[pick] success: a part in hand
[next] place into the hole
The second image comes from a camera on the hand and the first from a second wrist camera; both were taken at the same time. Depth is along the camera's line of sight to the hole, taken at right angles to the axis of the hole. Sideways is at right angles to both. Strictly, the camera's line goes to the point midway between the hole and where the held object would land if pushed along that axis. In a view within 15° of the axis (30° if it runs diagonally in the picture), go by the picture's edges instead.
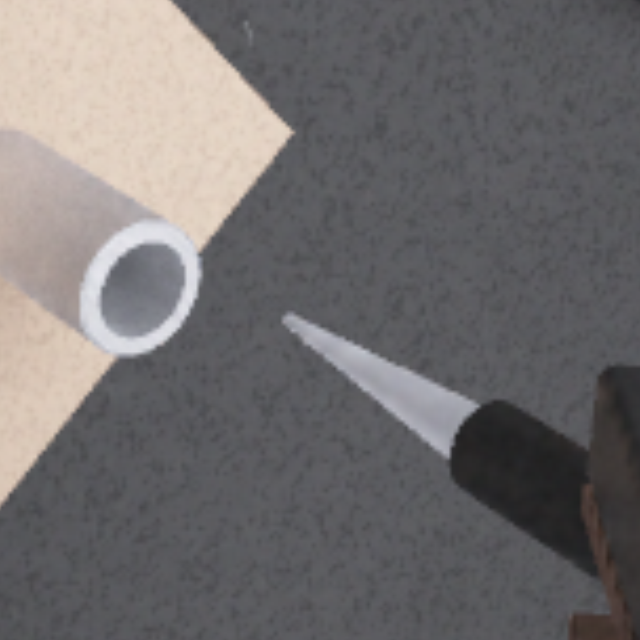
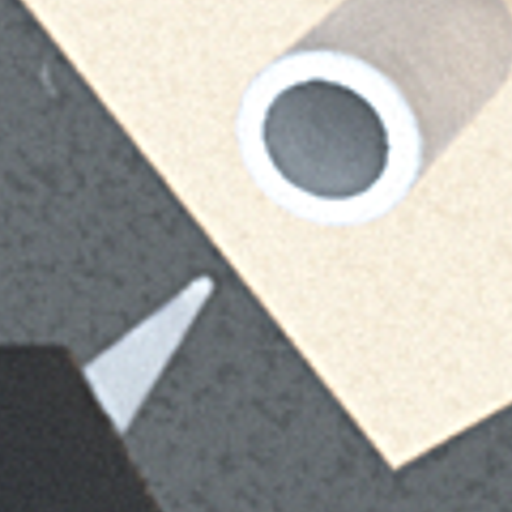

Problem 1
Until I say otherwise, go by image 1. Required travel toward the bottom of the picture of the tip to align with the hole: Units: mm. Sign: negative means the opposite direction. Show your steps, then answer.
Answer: Tip at (287, 319), hole at (143, 290)
Gap along the axis ≈ 20.8 mm
Pushed straight in, it lands at (161, 239)
Its miss has a component of 52.2 px toward the top of the picture
Scale that way ≈ 10.37 px/mm
Offset = 52.2 / 10.37 = 5.0 mm
=> +5.0

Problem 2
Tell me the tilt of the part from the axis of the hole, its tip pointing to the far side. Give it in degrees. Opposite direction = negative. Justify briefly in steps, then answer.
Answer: If it were straight, the part would be seen about 44° from end-on
It's seen about 43° from end-on
Its rear end leans 44 - 43 = 1° to the near side, so its tip points to the far side
=> +1

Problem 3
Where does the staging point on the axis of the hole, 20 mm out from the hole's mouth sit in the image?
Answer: (262, 370)

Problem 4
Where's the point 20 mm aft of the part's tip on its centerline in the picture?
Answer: (427, 408)

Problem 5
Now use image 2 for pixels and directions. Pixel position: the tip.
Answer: (204, 285)

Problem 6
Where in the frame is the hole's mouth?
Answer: (324, 139)

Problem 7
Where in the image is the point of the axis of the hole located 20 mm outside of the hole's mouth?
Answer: (238, 224)

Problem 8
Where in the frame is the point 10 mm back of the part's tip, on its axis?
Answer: (157, 337)

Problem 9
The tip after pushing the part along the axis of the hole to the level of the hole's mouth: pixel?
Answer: (295, 194)
